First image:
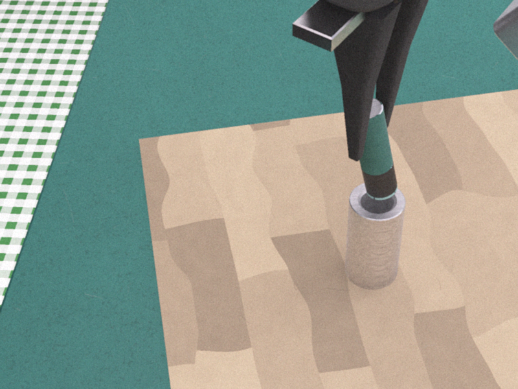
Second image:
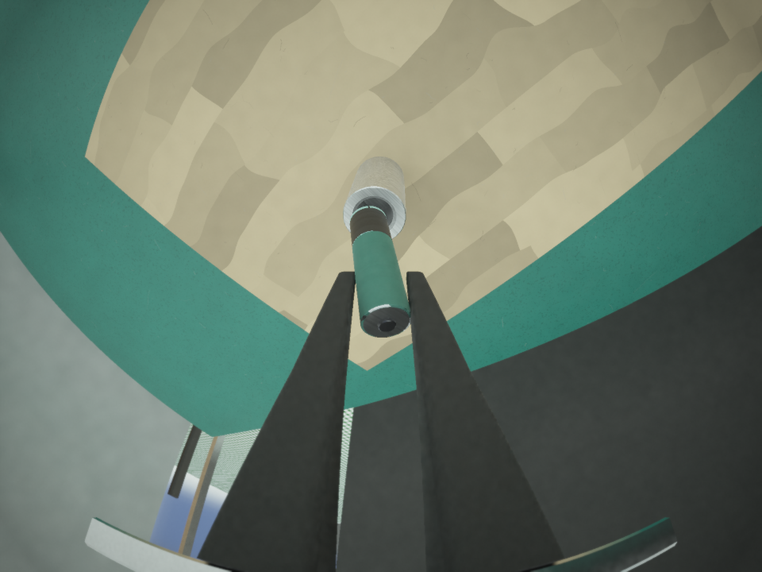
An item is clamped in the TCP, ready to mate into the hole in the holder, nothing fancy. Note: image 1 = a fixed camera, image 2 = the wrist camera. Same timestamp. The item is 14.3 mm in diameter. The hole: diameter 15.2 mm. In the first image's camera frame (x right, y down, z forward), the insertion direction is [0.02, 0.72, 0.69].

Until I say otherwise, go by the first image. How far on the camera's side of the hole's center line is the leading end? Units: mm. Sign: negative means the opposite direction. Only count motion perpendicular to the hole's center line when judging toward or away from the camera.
-1.5

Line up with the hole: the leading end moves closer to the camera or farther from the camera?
closer

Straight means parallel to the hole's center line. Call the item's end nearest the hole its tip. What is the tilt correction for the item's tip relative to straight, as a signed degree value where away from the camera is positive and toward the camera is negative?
-6°

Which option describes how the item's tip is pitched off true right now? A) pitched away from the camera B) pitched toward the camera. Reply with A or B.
A

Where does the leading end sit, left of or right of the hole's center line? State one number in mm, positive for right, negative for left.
1.5

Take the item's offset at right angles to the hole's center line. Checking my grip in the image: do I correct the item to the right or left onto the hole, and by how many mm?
Left, 1.5 mm

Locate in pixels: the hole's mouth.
(377, 200)

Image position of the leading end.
(381, 188)

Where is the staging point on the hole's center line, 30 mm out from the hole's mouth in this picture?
(381, 150)

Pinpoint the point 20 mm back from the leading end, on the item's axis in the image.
(375, 158)

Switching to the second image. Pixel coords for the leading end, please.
(368, 221)

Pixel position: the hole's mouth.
(374, 216)

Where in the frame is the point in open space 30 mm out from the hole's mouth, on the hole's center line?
(368, 255)

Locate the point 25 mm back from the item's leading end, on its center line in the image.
(375, 263)

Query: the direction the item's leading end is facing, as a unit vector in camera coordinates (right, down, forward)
[-0.13, -0.70, 0.70]

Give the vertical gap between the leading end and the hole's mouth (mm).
6.0

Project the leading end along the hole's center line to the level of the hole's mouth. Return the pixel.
(369, 214)

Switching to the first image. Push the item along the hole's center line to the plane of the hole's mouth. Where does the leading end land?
(380, 198)

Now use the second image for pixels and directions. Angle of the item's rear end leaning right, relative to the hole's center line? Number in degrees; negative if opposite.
11

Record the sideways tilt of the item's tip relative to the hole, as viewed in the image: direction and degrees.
Left, 11°

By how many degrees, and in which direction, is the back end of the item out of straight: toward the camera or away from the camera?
6°, away from the camera
